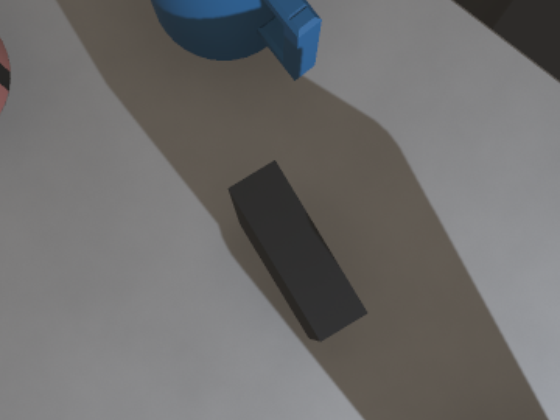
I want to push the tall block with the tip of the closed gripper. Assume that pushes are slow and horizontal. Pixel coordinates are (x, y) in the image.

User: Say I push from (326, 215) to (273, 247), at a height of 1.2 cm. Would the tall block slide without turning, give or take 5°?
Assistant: No
